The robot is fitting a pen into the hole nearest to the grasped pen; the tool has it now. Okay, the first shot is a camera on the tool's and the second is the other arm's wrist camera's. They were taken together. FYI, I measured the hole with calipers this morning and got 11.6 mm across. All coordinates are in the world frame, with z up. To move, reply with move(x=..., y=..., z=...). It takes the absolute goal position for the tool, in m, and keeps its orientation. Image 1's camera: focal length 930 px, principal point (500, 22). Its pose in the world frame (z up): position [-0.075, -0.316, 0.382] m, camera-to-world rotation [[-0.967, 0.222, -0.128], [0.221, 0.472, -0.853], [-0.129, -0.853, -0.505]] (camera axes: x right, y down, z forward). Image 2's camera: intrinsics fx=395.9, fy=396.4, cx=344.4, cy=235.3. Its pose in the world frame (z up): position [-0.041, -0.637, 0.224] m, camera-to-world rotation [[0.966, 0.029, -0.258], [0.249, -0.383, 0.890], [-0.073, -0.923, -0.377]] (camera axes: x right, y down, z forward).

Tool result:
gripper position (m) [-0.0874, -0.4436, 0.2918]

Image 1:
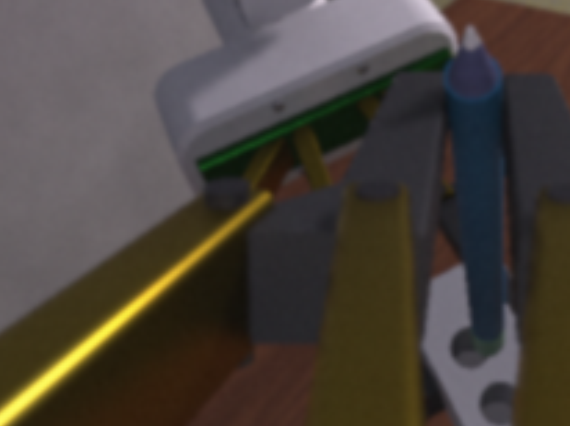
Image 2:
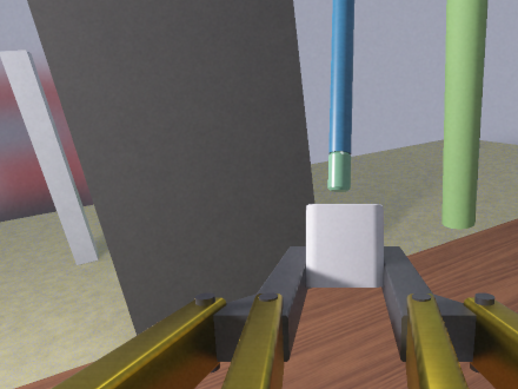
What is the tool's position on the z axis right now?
0.2918 m
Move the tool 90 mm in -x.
move(x=-0.1774, y=-0.4436, z=0.2918)
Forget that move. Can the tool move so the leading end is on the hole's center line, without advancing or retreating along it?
move(x=-0.0829, y=-0.4452, z=0.2929)
